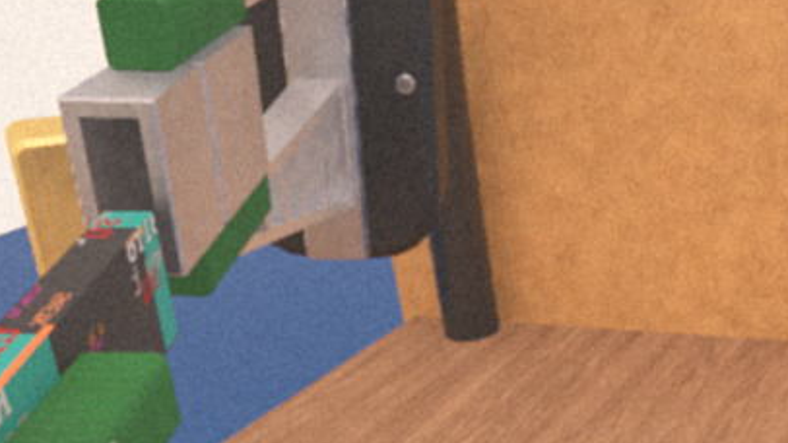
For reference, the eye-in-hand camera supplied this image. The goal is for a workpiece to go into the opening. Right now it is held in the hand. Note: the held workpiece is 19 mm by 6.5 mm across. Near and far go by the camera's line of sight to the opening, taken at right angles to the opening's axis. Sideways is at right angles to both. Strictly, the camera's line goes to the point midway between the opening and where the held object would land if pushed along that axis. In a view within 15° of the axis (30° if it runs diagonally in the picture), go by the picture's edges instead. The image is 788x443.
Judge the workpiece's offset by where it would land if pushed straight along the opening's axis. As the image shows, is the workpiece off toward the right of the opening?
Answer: Yes
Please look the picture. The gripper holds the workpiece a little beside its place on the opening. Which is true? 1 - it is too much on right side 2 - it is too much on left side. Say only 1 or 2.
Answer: 1
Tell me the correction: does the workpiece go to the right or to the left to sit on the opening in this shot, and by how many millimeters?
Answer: To the left, 9.4 millimeters
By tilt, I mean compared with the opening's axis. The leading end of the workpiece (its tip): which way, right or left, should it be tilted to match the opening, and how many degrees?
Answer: Right, 1.8°
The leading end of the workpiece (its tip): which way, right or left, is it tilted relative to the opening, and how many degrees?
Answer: Left, 1.8°
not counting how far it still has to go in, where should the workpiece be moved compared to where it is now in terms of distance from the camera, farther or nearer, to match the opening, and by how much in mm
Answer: nearer, 6.2 mm
